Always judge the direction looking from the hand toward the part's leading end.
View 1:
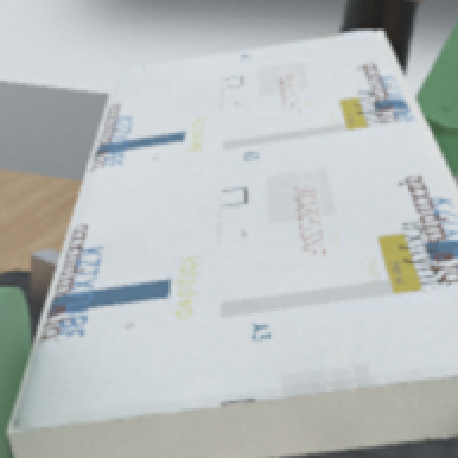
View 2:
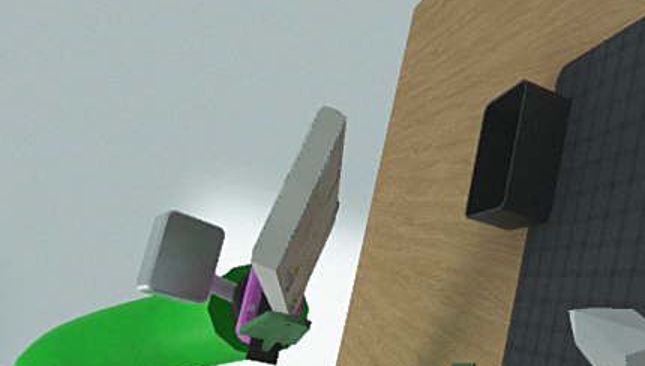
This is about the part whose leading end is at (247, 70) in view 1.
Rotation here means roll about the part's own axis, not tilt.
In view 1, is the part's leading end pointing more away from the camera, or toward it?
Away
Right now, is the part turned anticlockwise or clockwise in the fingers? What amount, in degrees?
Anticlockwise, 10 deg
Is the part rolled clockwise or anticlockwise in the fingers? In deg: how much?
Anticlockwise, 10 deg
